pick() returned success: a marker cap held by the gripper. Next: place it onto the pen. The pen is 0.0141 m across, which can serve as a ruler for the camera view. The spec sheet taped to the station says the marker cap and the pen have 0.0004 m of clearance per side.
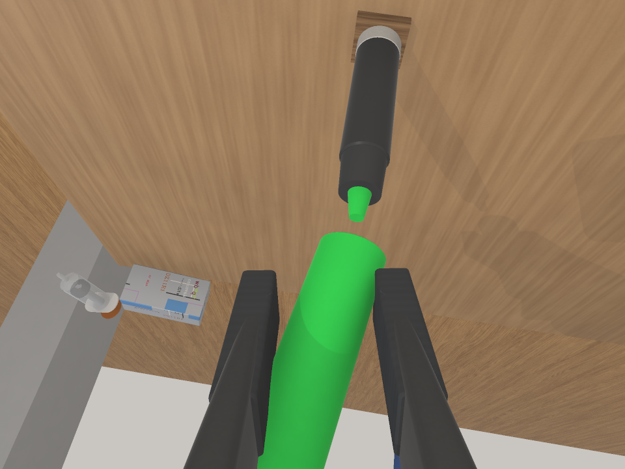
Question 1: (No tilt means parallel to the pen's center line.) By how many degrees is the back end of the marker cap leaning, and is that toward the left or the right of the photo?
10°, toward the left.
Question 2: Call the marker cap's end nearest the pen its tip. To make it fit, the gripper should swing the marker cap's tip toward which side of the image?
Left
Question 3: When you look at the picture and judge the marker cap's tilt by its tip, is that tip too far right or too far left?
The tip is too far right.
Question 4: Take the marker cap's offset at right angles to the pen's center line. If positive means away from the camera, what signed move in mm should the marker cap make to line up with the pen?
+3 mm
